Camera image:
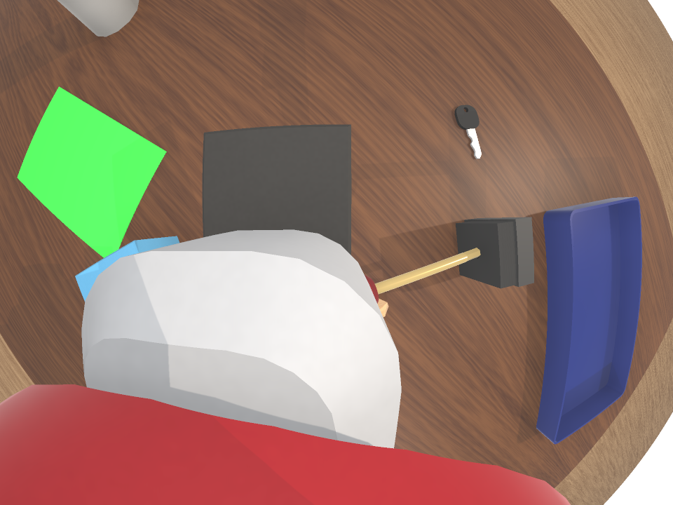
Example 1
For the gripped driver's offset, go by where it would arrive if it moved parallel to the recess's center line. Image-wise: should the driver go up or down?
Down
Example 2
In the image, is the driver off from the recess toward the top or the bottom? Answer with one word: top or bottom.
top
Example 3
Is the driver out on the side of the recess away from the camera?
No
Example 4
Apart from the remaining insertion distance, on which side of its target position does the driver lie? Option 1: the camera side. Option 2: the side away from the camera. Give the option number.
1
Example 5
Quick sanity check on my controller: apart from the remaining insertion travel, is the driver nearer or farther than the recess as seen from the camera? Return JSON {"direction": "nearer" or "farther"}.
{"direction": "nearer"}
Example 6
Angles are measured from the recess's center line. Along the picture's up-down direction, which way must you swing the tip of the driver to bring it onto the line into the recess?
Downward
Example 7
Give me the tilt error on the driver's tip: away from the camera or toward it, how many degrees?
Away from the camera, 5°
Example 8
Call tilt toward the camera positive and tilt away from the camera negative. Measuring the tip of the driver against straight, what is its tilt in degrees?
-5°
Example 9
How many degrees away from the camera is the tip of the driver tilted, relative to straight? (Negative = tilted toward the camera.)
5°
